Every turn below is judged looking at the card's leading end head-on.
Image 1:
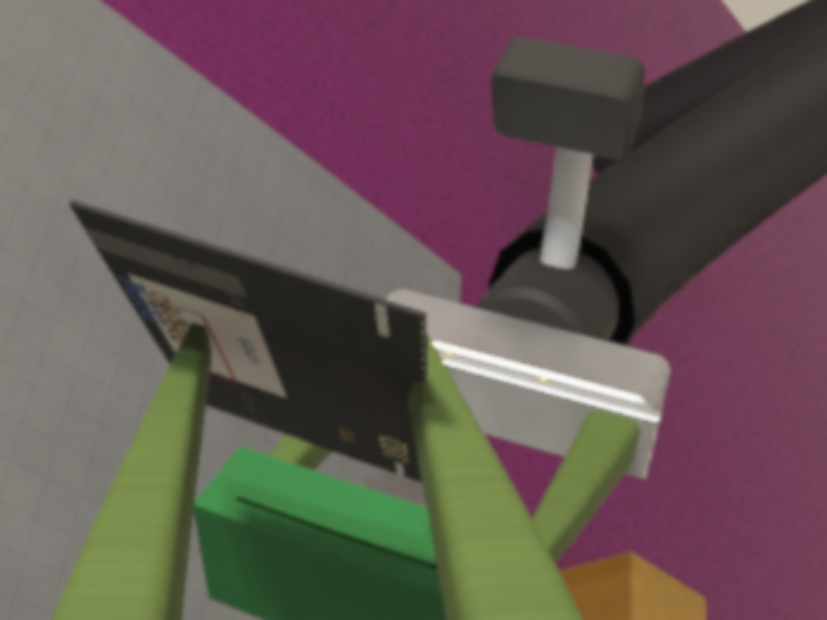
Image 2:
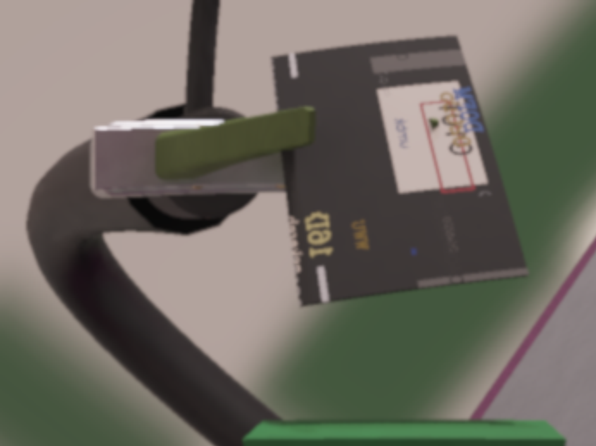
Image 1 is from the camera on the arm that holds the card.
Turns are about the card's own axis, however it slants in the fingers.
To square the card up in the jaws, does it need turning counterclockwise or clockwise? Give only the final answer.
Clockwise
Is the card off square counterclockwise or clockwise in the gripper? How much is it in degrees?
Counterclockwise, 24°
